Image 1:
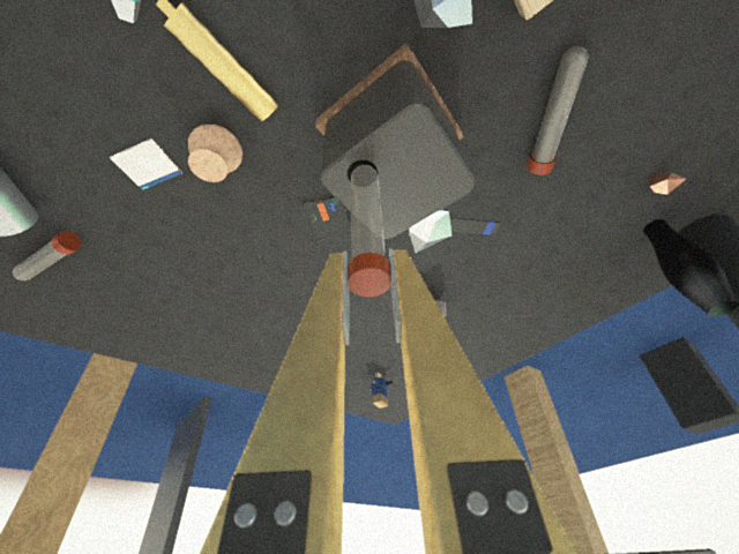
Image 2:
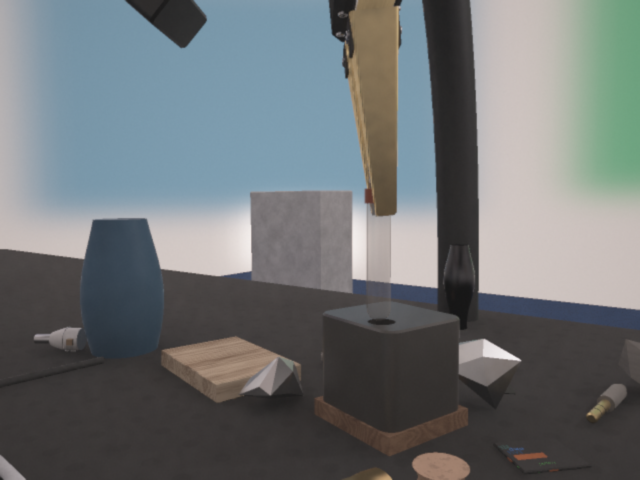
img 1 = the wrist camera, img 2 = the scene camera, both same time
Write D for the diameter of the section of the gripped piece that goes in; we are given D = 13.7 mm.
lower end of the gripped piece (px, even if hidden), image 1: x=364, y=171
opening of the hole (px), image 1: x=362, y=173
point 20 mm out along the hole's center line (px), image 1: x=363, y=197
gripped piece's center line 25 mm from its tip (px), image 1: x=365, y=201
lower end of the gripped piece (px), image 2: x=378, y=320
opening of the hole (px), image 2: x=381, y=321
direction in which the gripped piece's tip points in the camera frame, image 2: [0.01, 1.00, 0.08]
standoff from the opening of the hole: 0.8 mm
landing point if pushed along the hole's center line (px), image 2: x=378, y=321
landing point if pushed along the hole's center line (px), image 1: x=364, y=170
